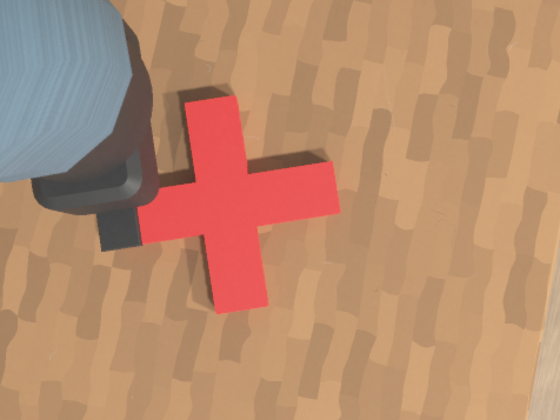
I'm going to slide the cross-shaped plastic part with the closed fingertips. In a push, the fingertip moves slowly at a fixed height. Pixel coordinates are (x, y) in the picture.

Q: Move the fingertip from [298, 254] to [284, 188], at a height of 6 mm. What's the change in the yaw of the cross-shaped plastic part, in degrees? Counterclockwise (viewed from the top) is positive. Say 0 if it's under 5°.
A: 23
